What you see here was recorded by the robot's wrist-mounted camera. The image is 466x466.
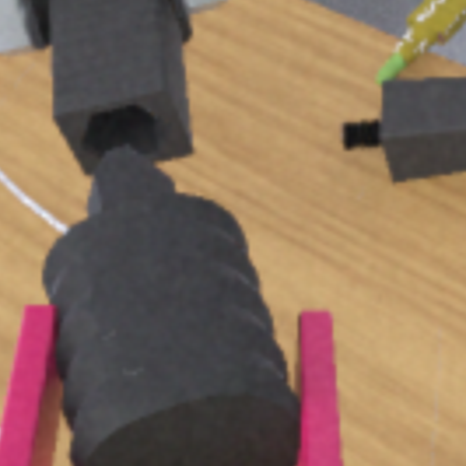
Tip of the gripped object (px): (121, 160)
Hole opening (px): (125, 136)
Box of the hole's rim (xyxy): [83, 107, 167, 162]
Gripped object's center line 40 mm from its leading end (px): (181, 409)
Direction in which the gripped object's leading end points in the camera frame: [-0.24, -0.72, 0.65]
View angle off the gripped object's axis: 39°
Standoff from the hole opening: 5.7 mm
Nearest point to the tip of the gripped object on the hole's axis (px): (128, 172)
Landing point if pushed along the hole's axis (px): (119, 124)
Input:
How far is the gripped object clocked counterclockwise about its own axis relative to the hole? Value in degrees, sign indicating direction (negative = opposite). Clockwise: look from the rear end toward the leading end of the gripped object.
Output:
0
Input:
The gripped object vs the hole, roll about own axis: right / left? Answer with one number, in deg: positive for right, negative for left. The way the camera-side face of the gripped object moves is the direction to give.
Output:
0
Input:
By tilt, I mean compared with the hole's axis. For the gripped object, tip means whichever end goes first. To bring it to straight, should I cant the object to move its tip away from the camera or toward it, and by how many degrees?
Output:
Tip toward the camera, 13°
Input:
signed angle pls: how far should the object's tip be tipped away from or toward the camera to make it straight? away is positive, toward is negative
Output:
-13°
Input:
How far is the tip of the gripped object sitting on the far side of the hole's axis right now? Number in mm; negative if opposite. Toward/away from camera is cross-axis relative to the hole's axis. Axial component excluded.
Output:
-2.3
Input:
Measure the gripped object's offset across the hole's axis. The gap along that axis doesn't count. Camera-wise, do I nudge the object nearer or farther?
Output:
farther
